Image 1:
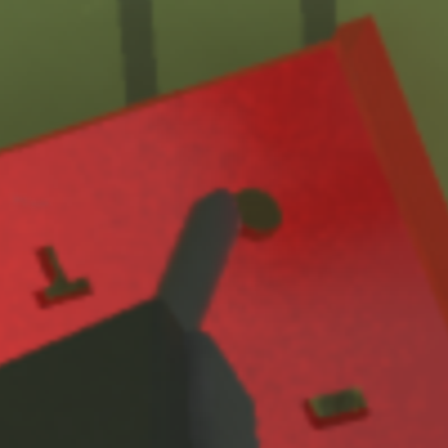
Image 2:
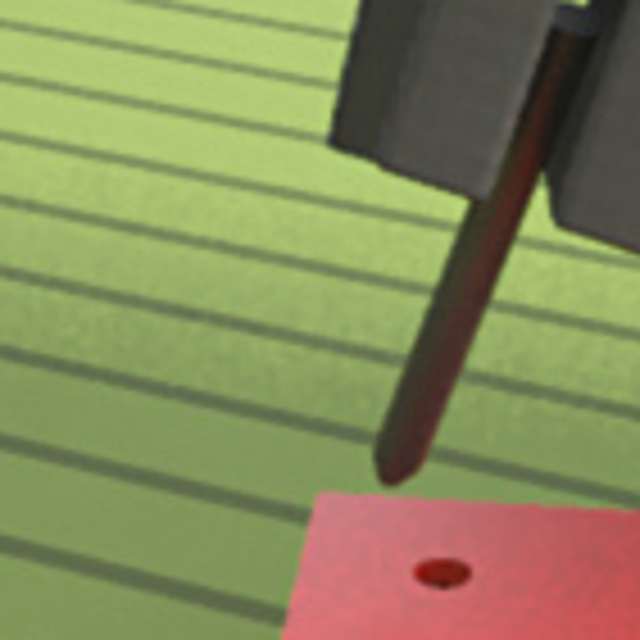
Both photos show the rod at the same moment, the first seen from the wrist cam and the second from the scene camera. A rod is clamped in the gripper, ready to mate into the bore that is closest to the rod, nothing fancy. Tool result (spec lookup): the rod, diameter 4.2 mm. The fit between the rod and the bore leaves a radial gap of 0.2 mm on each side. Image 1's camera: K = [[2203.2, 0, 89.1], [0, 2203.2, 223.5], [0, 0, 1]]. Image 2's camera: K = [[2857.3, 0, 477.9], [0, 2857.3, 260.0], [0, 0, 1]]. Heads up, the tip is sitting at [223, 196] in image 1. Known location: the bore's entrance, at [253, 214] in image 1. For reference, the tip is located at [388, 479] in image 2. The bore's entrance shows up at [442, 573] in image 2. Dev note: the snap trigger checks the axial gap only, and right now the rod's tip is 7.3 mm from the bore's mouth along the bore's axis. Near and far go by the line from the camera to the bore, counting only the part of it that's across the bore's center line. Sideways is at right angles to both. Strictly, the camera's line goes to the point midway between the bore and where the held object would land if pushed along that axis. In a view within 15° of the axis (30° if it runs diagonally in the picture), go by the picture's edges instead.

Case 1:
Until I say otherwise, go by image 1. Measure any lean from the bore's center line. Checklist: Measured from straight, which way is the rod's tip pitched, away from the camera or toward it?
The tip is pitched 19° toward the camera.
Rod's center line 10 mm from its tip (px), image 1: [186, 287]
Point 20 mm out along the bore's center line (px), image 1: [191, 321]
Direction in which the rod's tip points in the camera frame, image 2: [-0.30, 0.76, 0.58]
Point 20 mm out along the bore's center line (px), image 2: [448, 341]
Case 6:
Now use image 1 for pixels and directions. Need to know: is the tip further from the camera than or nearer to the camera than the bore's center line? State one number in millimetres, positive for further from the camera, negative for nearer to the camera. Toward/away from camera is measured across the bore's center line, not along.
-3.6
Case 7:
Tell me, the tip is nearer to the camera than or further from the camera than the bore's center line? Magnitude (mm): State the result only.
Nearer, 3.6 mm
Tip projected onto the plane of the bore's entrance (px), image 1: [245, 161]
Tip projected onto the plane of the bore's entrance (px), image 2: [387, 562]
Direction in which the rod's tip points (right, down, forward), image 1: [0.31, -0.67, 0.67]
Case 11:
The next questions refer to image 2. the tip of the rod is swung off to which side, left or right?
left
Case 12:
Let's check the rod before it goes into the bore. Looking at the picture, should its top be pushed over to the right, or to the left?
Left
